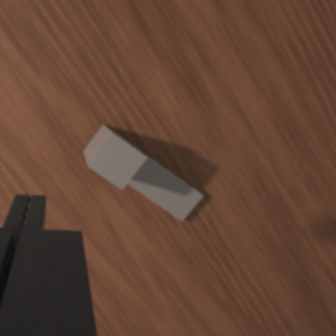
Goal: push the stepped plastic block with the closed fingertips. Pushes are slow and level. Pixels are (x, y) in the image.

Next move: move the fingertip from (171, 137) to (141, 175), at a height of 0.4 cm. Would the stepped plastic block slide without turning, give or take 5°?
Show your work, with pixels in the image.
In the image, it goes mostly down.
The center of mass is at (125, 162). Projected to the push's height, it's at (121, 158).
The push's line passes right of the center of mass.
Pushing down, right of the center of mass, turns it clockwise.
Answer: No
